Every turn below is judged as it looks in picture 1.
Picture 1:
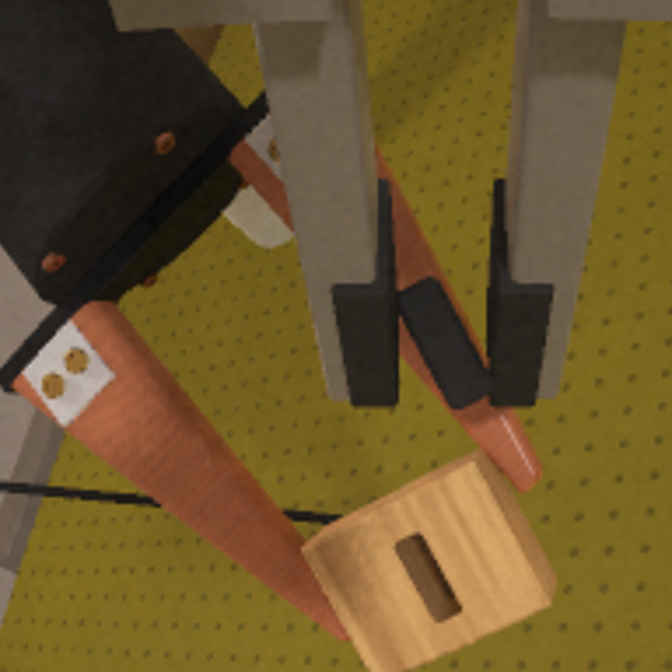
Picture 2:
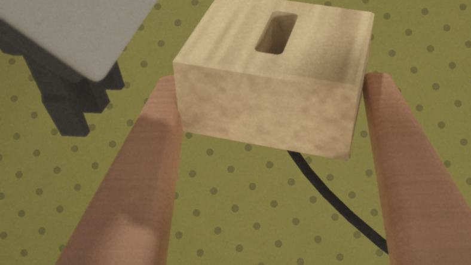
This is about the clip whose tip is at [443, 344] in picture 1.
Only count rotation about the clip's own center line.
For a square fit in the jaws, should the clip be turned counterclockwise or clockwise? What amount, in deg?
clockwise, 27.8°
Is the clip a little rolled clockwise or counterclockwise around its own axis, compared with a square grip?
counterclockwise
